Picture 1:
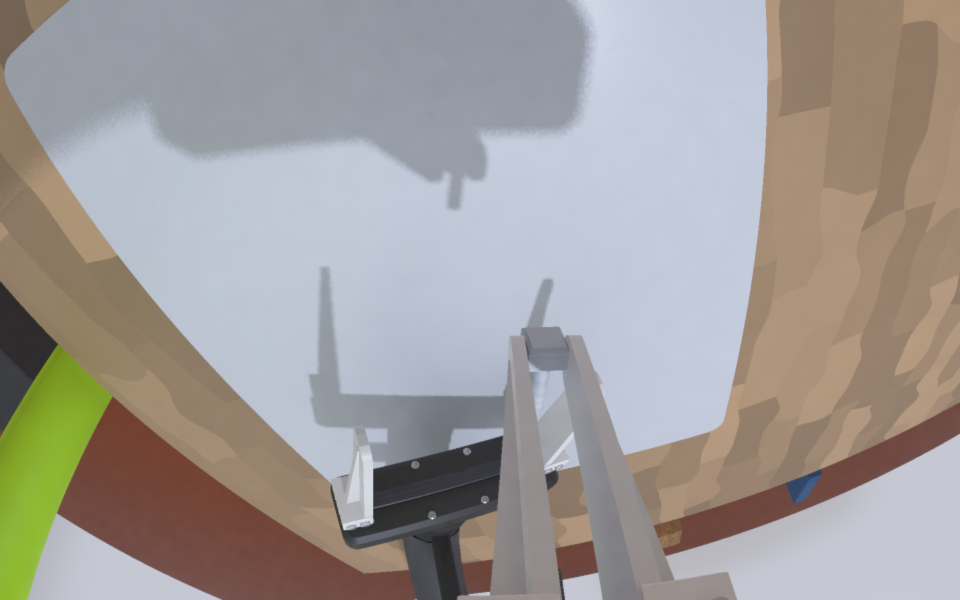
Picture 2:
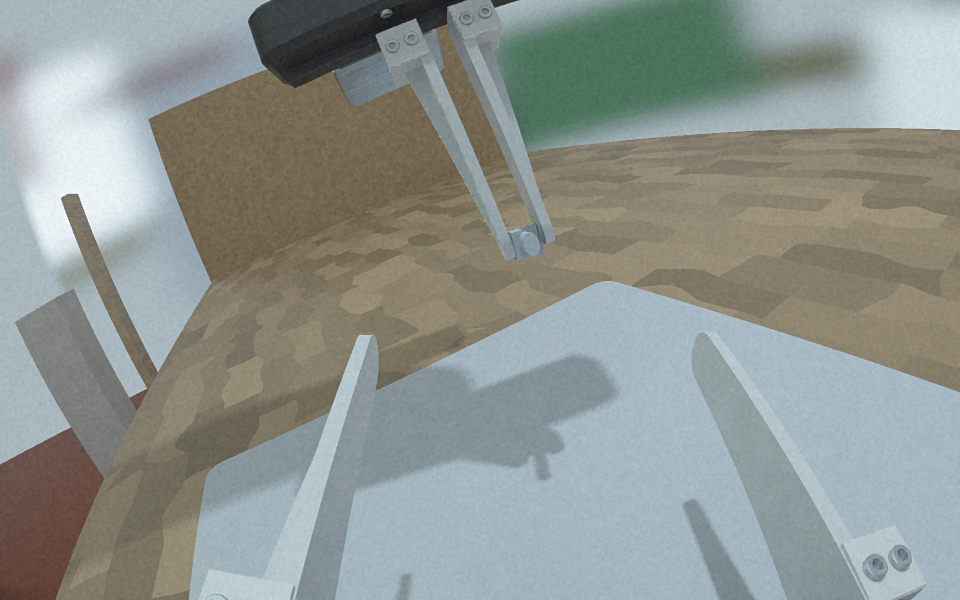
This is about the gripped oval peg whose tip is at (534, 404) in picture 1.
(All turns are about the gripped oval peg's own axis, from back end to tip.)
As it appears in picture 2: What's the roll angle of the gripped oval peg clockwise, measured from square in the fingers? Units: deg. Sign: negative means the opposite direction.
7
